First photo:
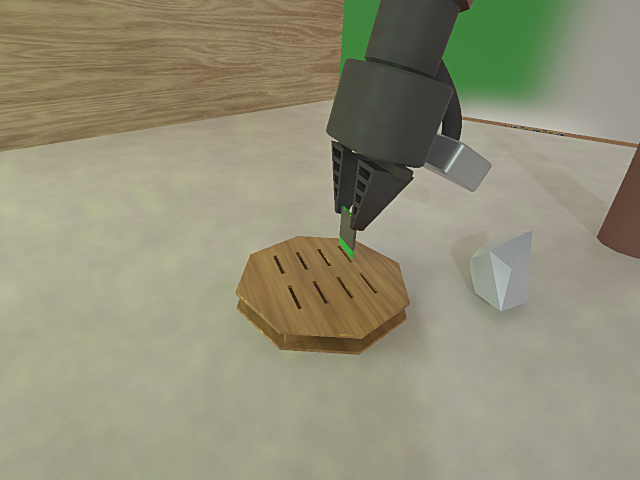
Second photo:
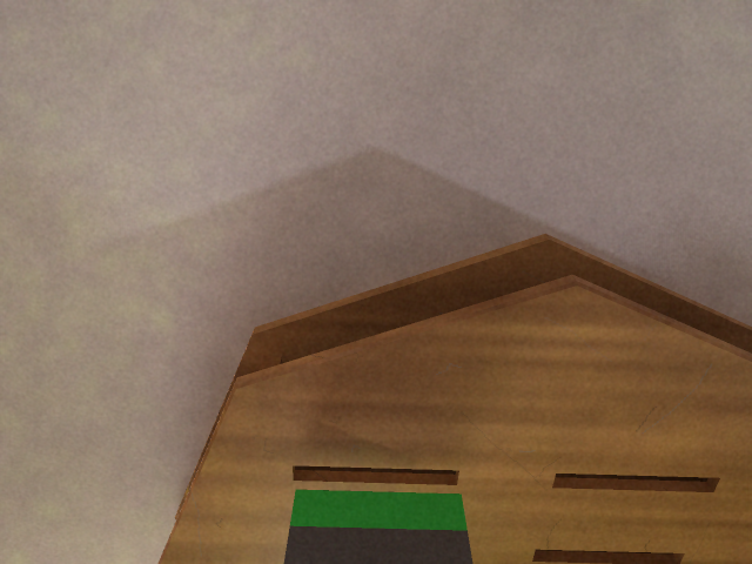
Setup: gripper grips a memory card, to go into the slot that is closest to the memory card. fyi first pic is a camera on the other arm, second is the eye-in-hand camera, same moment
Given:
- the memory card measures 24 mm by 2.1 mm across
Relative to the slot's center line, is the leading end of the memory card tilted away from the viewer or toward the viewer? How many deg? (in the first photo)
0°

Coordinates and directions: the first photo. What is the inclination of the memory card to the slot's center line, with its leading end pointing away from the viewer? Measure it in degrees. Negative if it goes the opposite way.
0

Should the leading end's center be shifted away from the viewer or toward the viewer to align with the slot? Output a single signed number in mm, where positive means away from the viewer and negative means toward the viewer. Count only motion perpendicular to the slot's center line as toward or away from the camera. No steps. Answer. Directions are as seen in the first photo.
0.4

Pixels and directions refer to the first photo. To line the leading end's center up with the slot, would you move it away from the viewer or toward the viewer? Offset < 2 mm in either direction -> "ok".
ok

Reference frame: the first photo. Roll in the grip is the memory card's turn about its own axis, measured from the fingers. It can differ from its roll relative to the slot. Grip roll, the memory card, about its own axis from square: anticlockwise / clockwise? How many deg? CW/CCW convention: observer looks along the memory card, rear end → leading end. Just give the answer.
0°
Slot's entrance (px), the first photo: [345, 253]
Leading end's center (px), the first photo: [345, 250]
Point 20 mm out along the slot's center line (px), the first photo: [347, 231]
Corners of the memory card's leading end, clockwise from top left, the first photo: [338, 242], [341, 242], [353, 257], [351, 258]
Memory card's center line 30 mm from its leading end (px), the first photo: [349, 215]
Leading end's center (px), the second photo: [378, 495]
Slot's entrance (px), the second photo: [375, 475]
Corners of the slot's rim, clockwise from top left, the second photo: [292, 465], [459, 470], [457, 485], [293, 480]
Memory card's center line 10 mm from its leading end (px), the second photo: [378, 558]
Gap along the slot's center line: 3.7 mm
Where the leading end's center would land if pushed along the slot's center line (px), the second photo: [378, 475]
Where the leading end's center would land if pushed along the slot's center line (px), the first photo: [345, 254]

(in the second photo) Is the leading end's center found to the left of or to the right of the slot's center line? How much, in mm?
Right, 0.4 mm
